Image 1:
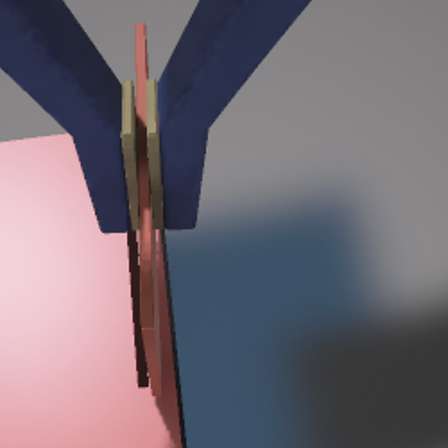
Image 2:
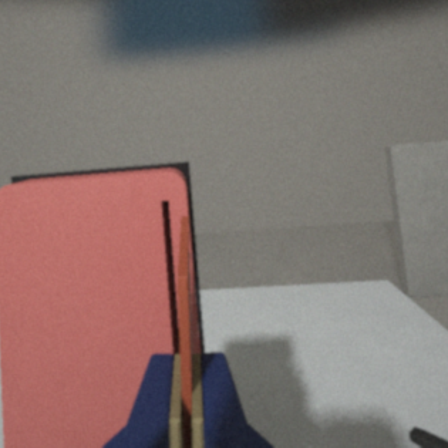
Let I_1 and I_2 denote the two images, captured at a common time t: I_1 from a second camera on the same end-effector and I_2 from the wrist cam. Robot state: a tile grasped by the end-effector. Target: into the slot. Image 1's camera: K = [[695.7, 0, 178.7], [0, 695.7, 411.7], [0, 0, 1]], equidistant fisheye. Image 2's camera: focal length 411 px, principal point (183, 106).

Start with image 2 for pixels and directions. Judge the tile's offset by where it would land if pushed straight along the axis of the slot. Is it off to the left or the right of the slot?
right
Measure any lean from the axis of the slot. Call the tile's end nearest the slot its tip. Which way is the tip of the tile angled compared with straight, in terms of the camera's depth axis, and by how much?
Toward the camera, 6.7°
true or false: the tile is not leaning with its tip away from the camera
true
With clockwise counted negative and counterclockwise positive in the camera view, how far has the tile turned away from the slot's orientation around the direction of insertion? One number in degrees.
-2.9°
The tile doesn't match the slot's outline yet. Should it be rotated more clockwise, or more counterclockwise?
It should be rotated more counterclockwise.
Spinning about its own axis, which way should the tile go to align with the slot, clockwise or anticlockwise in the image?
It should go anticlockwise.
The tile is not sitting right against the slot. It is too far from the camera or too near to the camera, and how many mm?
Too far from the camera, by 3 mm.
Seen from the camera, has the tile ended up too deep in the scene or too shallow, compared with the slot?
Too deep
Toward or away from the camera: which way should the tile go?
Toward the camera
